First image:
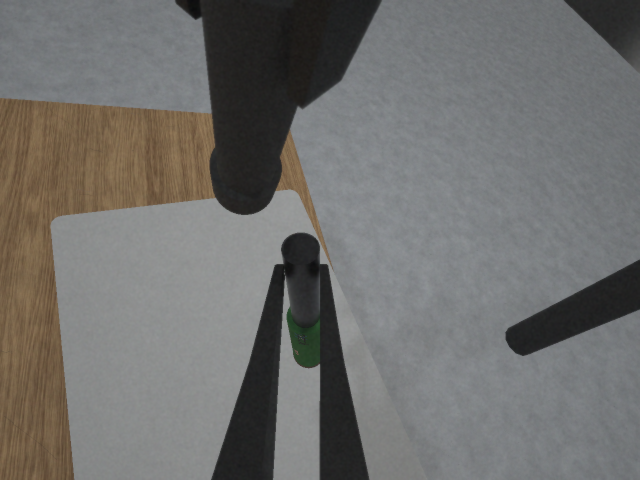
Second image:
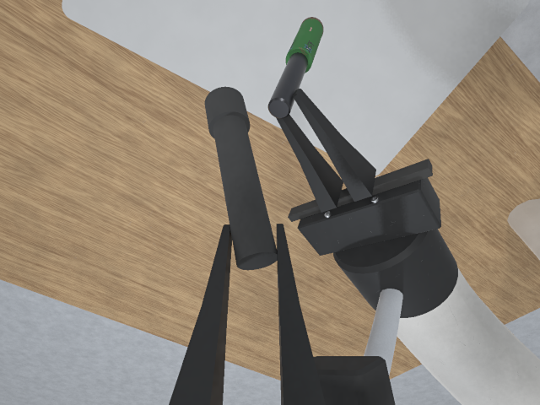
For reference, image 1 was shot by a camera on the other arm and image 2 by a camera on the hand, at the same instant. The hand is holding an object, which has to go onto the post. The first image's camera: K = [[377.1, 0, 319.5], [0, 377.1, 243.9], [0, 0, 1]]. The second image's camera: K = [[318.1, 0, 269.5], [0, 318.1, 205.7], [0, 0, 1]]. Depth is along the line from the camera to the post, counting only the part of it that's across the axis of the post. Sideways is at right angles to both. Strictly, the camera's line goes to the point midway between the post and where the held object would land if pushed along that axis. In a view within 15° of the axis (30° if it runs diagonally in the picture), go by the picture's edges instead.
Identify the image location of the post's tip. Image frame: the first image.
(300, 246)
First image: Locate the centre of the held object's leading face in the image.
(244, 185)
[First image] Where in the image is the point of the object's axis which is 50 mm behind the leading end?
(252, 118)
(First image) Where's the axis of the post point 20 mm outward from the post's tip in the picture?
(297, 208)
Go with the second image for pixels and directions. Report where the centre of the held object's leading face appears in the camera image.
(224, 103)
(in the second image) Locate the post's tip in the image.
(278, 109)
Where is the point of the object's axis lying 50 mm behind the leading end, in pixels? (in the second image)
(239, 176)
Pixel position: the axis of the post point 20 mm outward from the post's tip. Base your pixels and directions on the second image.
(270, 130)
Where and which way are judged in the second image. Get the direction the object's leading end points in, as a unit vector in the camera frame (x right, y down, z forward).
[-0.21, -0.83, 0.51]
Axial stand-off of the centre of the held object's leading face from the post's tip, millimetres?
6.4 mm
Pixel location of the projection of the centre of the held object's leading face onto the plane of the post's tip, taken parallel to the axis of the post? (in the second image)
(228, 96)
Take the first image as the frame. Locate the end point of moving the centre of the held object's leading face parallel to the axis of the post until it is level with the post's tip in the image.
(247, 197)
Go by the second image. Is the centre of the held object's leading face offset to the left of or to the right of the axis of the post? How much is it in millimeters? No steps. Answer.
Left, 27.2 mm
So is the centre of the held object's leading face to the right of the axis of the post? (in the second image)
No
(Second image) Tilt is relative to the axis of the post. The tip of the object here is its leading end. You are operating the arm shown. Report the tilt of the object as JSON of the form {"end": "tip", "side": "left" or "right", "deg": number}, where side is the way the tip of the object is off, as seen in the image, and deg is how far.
{"end": "tip", "side": "left", "deg": 28}
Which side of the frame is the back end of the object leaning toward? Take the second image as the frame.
Right
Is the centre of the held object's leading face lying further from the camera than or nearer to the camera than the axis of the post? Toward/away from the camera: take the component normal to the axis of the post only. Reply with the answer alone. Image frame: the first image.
Further
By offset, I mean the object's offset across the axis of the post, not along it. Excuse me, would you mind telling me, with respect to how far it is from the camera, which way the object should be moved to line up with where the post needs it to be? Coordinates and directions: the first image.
Nearer the camera
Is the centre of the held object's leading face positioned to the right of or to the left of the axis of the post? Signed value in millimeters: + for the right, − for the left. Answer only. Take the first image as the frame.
-14.9
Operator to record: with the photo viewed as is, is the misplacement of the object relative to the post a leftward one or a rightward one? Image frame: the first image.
Leftward
